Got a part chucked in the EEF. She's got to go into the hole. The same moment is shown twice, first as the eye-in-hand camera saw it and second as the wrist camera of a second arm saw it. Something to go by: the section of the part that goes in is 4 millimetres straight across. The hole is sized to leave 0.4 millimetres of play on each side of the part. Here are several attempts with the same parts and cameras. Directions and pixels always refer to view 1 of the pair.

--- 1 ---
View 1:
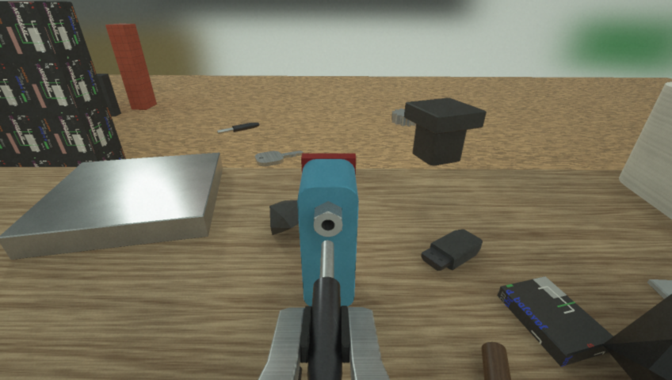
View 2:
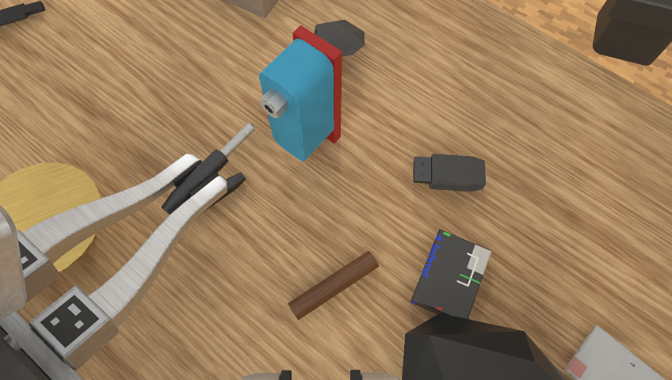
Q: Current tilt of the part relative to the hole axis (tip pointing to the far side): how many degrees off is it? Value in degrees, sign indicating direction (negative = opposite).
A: 0
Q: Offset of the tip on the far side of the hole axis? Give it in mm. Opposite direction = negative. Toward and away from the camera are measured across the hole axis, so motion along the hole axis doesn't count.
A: 0.0
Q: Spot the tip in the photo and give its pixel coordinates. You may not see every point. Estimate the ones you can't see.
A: (327, 244)

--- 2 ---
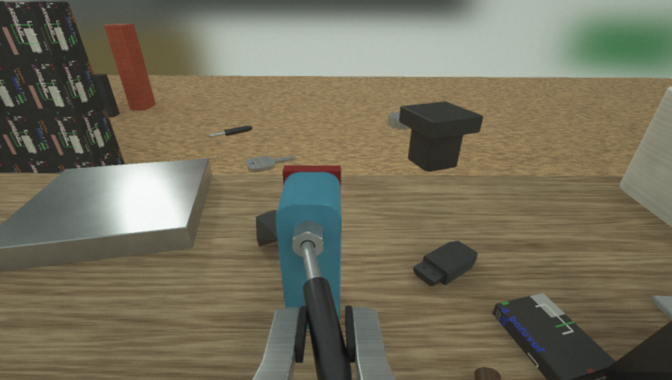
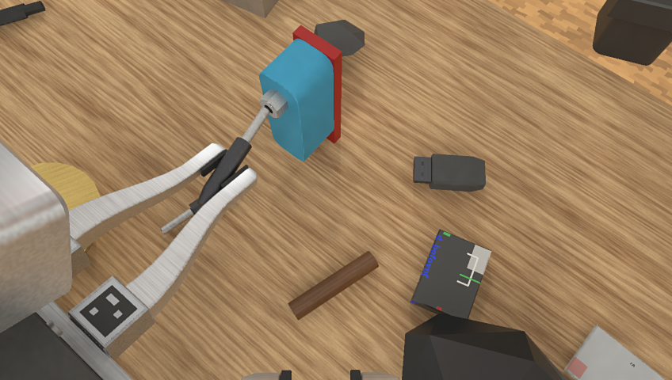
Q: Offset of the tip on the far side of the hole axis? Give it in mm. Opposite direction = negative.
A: -1.1
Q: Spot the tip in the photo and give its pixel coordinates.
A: (307, 245)

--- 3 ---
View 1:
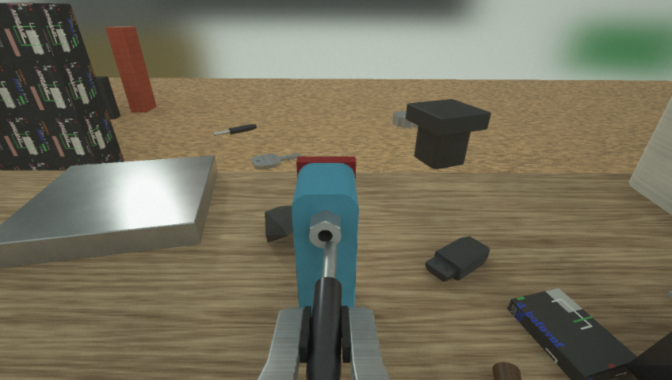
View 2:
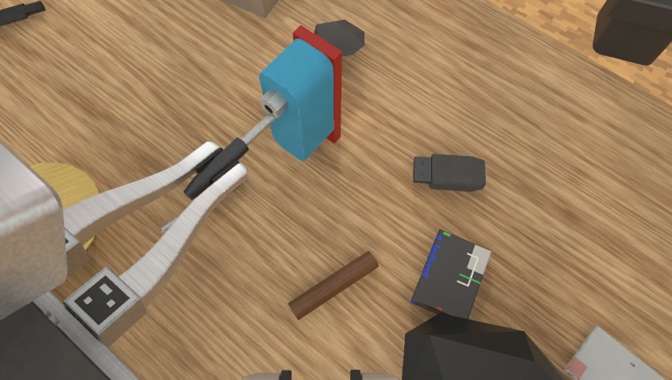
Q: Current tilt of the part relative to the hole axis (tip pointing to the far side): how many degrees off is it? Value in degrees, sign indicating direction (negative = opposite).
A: 0
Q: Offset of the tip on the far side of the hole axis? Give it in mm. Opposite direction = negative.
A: 3.4
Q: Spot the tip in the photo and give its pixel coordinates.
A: (330, 244)

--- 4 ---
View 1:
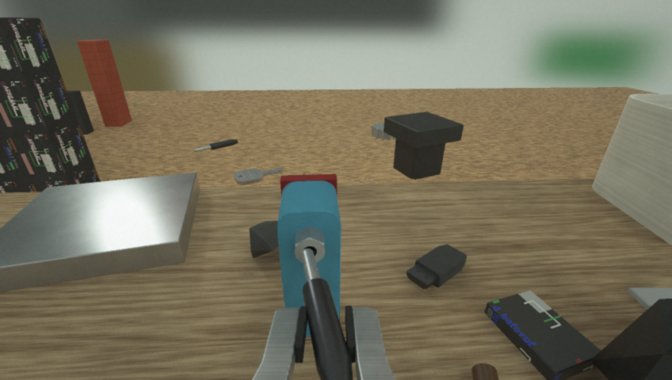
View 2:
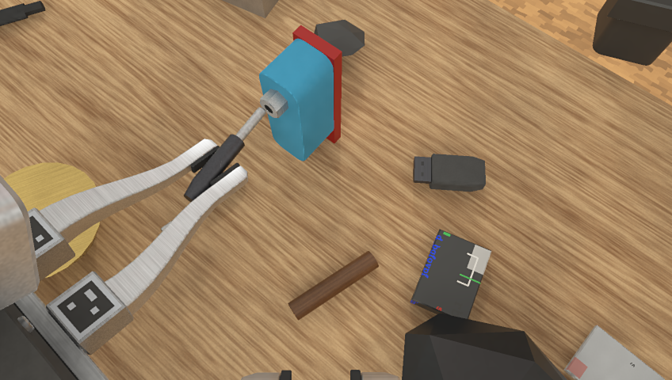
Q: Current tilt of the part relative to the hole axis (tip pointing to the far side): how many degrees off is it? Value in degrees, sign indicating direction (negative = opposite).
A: 5
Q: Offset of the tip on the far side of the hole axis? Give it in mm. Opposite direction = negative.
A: -1.6
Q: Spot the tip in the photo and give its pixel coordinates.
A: (307, 252)

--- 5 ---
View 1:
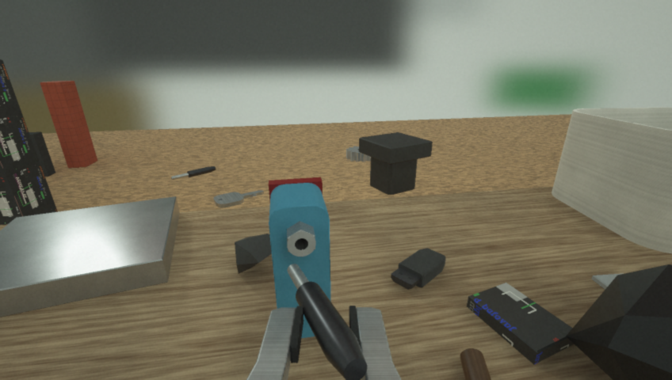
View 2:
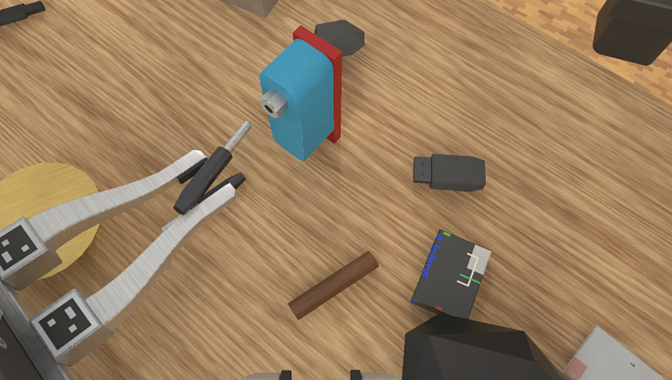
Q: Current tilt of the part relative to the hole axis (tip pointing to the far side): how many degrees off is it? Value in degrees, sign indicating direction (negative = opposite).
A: 11
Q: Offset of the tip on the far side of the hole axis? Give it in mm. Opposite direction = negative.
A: 3.1
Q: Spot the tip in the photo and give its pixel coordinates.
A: (293, 268)
